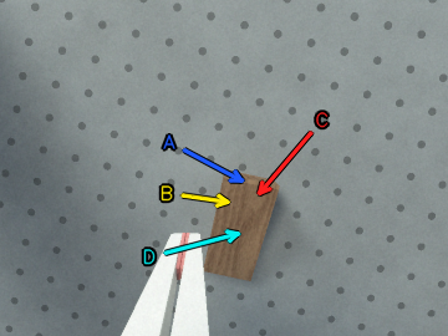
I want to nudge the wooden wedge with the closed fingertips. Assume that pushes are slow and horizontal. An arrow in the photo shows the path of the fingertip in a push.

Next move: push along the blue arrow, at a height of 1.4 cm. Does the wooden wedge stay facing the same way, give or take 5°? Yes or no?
No
